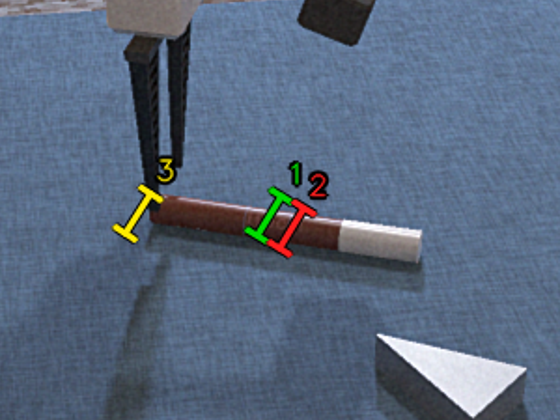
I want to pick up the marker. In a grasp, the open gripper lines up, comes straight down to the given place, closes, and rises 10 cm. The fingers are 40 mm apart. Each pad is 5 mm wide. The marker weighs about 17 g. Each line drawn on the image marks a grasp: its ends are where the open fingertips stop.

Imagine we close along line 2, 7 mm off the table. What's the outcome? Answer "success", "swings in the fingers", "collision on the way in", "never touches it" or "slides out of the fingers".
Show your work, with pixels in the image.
Open fingertips: (279, 248) and (304, 208)
Way in: clear.
The fingers overlap it by 9 mm from their tips.
Width at the pads: 16 mm
Once gripped, the pads press on it about 5° from head-on.
Weight: about 17 g
Center of mass: (285, 227), 3 mm horizontally from the middle of where it's gripped
The pads can hold that.
Answer: success
